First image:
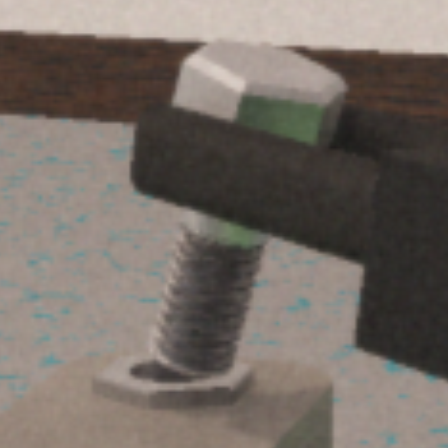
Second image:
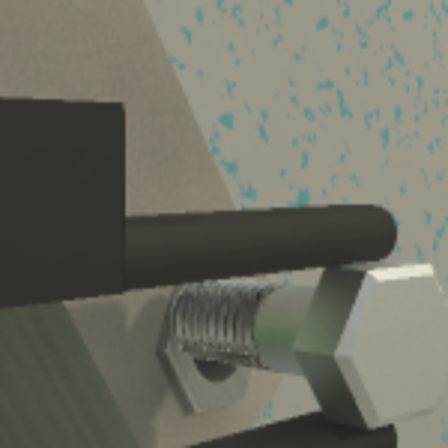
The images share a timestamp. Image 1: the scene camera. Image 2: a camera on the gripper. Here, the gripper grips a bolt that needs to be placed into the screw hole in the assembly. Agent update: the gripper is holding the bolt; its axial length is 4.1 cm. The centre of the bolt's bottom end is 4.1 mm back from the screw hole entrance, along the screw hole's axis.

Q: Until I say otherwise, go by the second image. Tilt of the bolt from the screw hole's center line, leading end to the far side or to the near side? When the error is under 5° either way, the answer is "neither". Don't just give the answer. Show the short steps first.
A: If it were straight, the bolt would be seen about 51° from end-on
It's seen about 37° from end-on
Its tail end leans 51 - 37 = 14° to the near side, so its leading end points to the far side
=> far side

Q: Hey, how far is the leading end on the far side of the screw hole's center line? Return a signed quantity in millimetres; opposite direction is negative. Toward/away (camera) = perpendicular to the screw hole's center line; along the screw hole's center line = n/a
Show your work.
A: The second image: leading end at (203, 316), screw hole at (217, 341)
The first image: leading end at (190, 358), screw hole at (174, 370)
Let g be the gap along the axis, d the offset away from the second image's camera, and s the offset downward in the second image
s ≈ -3.7 mm
In the second image it looks -2.0 mm out along the axis: 0.78 g + 0.63 d + 0.01 s = -2.0
In the first image it looks 2.1 mm across the axis (right is positive): -0.6 d + 0.8 s = 2.1
Solving: g = 4.3 mm, d = -8.4 mm
=> -8.4

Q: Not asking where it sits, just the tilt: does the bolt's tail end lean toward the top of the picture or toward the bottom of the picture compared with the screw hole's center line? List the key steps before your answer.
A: Leading end at (203, 316)
30 mm back along its center line: (344, 336)
If it were straight, that would be at (382, 308)
The difference has a component of 26.6 px toward the bottom of the picture
At about 7.83 px/mm, that's 26.6 / 7.83 = 3.4 mm
Its tail end leans asin(3.4 / 30) = 7° that way, so its leading end points toward the top of the picture
=> down

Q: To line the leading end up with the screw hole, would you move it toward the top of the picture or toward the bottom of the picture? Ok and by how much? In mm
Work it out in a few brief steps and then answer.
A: Leading end at (203, 316), screw hole at (217, 341)
Gap along the axis ≈ 4.1 mm
Pushed straight in, it lands at (180, 317)
Its miss has a component of 25.2 px toward the top of the picture
Scale that way ≈ 6.9 px/mm
Offset = 25.2 / 6.9 = 3.7 mm
=> down, 3.7 mm

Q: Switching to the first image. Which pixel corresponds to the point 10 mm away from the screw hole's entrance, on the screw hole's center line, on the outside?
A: (173, 299)

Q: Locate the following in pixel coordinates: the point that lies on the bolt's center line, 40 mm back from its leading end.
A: (265, 74)

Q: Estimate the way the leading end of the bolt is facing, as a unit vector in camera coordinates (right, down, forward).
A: [-0.17, 0.90, 0.40]

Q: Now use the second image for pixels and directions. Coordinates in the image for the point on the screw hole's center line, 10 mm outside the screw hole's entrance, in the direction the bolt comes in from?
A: (271, 339)

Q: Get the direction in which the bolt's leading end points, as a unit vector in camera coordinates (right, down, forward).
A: [-0.74, 0.00, 0.67]

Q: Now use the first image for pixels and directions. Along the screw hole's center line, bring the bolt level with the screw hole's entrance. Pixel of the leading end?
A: (190, 388)
